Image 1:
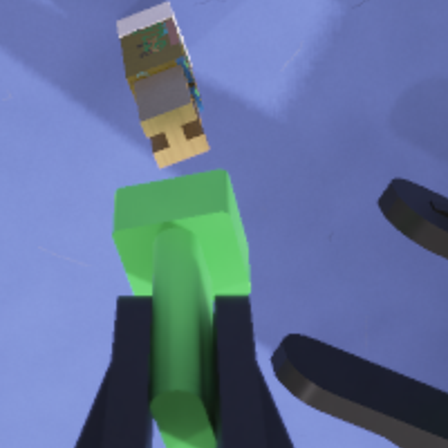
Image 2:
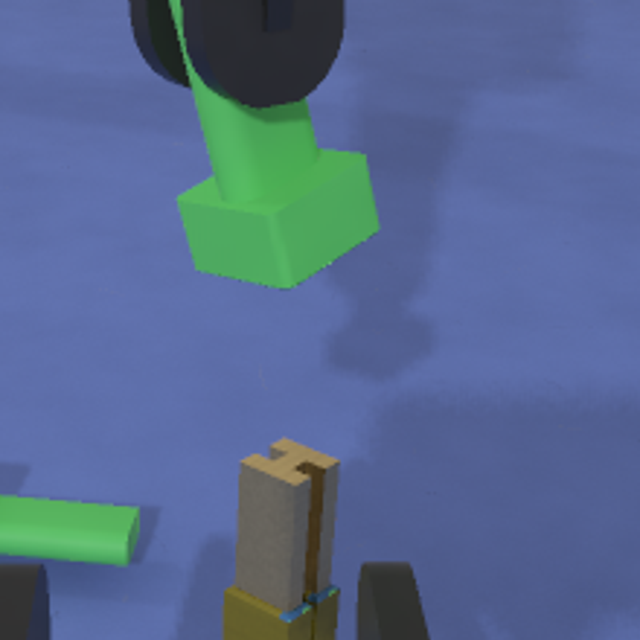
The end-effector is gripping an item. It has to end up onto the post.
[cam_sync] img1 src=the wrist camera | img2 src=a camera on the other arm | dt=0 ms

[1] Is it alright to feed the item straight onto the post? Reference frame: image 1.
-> Not yet. Tilt the item's tail end 8° right and 14° towards the camera, pivoting on its leading end. Twist it 6° counterclockwise, as seen from its tail end. Move the item 2 mm right and 1 mm towards the camera. Then slide it straight on.

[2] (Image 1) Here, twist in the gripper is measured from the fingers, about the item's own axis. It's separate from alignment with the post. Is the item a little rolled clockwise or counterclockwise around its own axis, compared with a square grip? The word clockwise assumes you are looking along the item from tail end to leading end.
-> Counterclockwise
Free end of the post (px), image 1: (175, 136)
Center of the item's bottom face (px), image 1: (182, 219)
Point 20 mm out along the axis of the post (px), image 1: (186, 186)
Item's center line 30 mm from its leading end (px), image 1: (183, 373)
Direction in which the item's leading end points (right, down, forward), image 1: [0.00, -0.68, 0.73]
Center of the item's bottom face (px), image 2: (287, 250)
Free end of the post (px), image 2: (290, 460)
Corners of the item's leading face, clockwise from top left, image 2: (192, 271), (285, 212), (384, 229), (289, 292)
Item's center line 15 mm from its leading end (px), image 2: (259, 133)
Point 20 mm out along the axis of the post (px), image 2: (298, 318)
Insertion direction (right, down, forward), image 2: [-0.02, 0.87, 0.50]
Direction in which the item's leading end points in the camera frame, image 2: [0.25, 0.82, 0.52]
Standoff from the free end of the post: 29 mm
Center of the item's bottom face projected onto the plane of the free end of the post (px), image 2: (275, 458)
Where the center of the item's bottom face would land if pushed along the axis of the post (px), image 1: (166, 143)
